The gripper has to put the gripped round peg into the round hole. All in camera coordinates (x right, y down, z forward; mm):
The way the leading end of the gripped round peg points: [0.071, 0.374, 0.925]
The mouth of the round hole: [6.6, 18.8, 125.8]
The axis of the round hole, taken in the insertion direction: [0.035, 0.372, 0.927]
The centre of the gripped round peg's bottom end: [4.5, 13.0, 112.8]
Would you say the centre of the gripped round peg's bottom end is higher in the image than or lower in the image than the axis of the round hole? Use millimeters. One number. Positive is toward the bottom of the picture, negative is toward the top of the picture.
-0.5
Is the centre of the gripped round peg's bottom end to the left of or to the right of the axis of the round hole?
left
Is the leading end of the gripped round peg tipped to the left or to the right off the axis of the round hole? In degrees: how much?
right, 2 degrees
